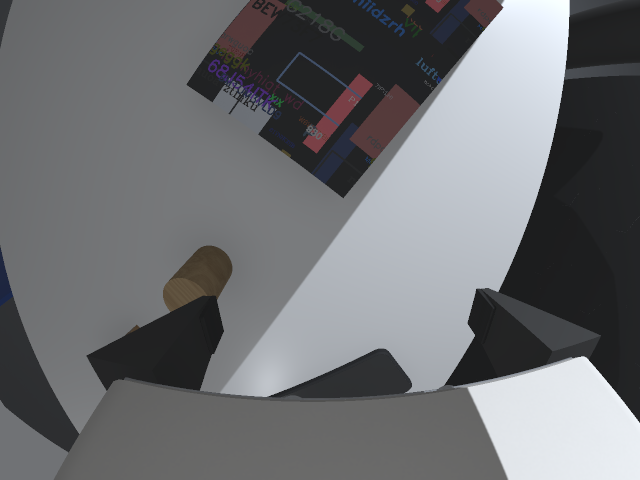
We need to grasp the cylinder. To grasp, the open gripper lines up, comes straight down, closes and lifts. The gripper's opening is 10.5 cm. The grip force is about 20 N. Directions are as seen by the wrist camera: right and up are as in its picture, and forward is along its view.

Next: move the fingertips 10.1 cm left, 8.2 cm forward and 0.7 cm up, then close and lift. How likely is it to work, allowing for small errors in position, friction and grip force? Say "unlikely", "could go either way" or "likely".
likely

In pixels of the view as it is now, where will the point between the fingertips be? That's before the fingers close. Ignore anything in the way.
(194, 271)

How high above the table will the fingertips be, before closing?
3.6 cm

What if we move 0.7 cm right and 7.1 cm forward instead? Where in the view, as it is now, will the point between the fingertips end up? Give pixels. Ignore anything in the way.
(350, 286)

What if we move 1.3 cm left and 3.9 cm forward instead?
(318, 295)
